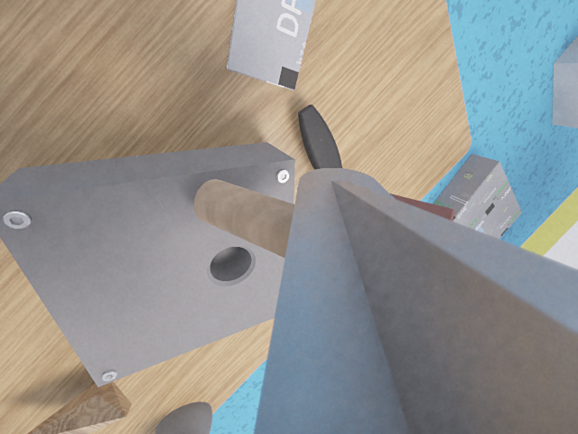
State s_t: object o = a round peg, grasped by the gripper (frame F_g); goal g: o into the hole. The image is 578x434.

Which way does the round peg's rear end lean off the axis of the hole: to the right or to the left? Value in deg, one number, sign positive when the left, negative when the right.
-28
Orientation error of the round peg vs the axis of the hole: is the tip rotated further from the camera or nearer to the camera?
nearer
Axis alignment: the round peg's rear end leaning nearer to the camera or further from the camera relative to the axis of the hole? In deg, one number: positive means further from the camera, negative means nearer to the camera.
+8
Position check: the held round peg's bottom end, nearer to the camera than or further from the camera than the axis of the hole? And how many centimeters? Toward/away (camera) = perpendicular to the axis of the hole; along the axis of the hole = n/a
nearer, 3.29 cm
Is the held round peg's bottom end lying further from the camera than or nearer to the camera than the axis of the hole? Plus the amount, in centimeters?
nearer, 3.29 cm
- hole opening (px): (232, 266)
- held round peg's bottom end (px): (212, 200)
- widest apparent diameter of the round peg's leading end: 44 px
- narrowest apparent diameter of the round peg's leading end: 33 px
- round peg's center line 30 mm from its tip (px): (287, 229)
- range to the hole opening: 11.1 cm
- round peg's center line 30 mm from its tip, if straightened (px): (239, 251)
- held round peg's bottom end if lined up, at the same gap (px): (234, 272)
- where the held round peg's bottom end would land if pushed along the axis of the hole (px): (210, 196)
